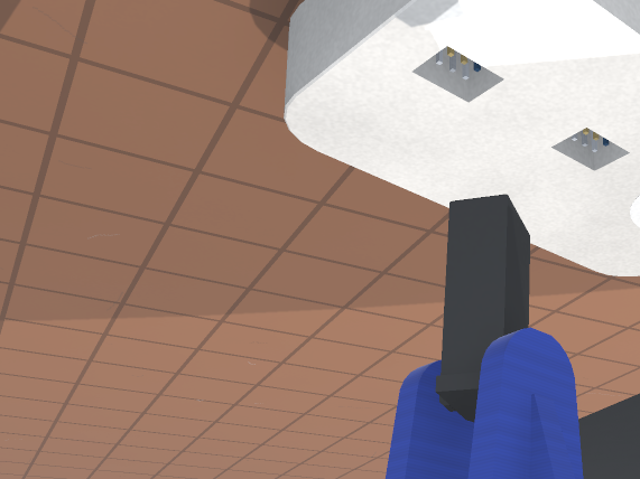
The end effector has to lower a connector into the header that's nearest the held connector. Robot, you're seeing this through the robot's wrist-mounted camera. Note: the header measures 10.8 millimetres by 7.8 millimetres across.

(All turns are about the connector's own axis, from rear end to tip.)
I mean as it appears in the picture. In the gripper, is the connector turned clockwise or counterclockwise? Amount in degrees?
30° clockwise
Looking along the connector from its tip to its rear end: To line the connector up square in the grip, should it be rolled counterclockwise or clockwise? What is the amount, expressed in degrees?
30° clockwise
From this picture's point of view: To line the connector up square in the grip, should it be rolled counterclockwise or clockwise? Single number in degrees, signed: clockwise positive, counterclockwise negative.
-30
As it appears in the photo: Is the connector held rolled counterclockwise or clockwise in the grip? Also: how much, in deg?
30° clockwise
